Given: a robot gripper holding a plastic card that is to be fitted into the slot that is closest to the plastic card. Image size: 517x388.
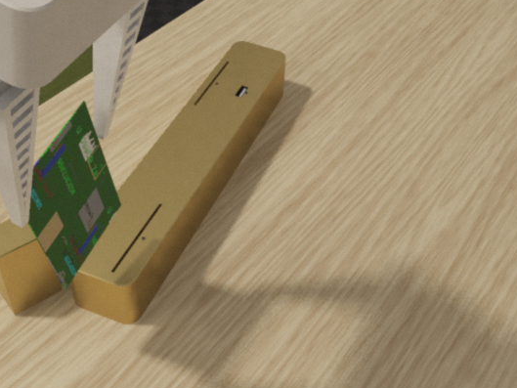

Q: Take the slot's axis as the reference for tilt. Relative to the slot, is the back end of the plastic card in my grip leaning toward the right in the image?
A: No
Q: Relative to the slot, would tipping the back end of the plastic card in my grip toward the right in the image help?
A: Yes
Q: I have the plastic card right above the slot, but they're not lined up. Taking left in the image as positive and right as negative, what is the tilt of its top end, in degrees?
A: 7°
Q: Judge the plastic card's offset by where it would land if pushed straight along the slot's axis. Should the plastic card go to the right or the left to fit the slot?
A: It should go to the right.
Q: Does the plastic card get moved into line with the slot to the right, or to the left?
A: right
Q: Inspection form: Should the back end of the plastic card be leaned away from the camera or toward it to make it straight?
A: The back end should be leaned 8° away from the camera.
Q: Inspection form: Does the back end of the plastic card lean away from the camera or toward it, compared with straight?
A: The back end leans 8° toward the camera.
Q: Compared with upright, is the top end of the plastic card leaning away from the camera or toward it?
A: toward
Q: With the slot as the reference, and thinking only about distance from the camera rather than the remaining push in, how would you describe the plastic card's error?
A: Closer to the camera than the target
